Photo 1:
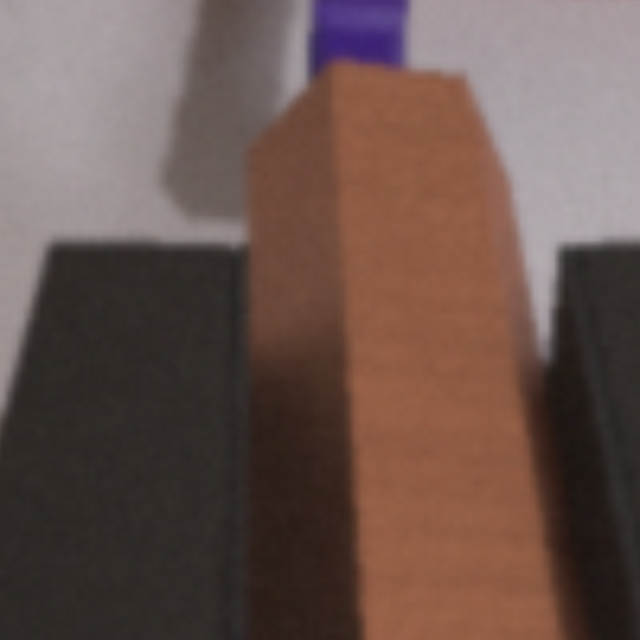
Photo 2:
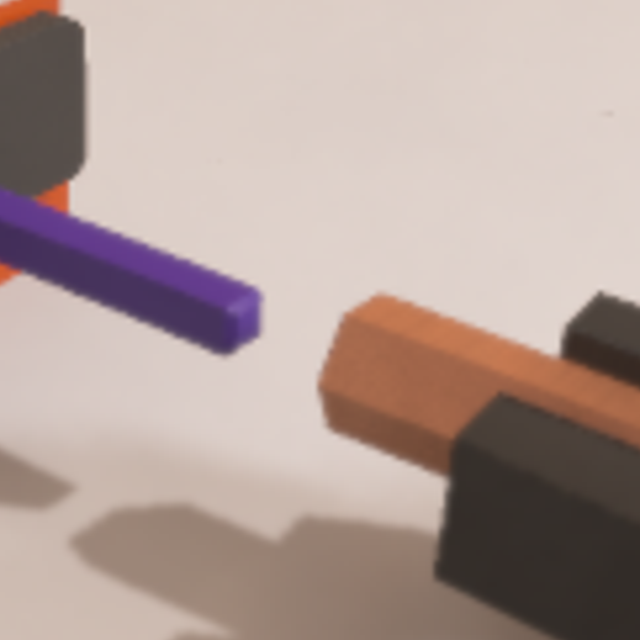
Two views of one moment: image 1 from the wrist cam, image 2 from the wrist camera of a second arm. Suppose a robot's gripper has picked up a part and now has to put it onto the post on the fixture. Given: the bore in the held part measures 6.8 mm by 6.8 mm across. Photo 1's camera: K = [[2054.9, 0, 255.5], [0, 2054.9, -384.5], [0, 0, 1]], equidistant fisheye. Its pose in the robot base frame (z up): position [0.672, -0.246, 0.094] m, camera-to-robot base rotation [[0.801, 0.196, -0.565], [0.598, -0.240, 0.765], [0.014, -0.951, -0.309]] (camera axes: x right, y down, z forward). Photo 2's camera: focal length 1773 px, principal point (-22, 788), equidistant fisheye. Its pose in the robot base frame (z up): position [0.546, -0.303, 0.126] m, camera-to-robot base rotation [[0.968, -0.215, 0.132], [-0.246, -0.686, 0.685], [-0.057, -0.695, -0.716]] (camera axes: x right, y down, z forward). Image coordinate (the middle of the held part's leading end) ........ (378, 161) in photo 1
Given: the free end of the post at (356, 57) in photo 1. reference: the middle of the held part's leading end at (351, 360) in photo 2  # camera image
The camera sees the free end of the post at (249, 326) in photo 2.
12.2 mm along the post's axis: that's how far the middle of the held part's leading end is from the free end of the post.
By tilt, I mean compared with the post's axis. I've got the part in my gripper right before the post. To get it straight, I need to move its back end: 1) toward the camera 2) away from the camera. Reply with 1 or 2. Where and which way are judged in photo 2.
1

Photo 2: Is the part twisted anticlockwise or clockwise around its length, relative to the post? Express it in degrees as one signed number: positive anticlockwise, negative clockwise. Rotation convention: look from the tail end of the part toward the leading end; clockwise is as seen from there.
-7

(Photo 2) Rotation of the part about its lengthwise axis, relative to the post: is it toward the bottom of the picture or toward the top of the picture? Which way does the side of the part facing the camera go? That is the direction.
up

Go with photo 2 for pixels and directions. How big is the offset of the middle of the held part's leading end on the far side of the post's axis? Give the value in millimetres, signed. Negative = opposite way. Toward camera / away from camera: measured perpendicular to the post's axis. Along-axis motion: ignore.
1.5

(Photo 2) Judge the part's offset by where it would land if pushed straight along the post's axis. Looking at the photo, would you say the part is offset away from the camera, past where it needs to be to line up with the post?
Yes

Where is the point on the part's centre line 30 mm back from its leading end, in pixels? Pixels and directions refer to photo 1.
(409, 506)

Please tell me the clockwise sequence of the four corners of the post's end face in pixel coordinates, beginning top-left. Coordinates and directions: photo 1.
(317, 20), (399, 24), (395, 93), (314, 89)

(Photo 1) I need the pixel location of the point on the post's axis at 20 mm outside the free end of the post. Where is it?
(342, 234)

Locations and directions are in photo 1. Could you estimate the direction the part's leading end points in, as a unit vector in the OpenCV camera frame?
[0.00, -0.32, 0.95]

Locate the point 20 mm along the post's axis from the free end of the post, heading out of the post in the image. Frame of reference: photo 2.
(404, 393)

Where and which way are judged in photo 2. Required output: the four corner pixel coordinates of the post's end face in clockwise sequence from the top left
(235, 314), (264, 296), (262, 337), (233, 356)

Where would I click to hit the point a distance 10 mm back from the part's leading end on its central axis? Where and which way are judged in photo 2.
(435, 392)

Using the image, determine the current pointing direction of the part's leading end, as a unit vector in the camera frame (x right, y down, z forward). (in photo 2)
[-0.77, -0.43, 0.47]

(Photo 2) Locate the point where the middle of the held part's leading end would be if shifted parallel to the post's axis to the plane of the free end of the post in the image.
(258, 320)

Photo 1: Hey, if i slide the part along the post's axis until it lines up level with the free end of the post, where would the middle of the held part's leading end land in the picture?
(384, 59)

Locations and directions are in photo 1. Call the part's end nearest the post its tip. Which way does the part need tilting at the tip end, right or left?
Right

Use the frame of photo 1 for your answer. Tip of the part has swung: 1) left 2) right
1
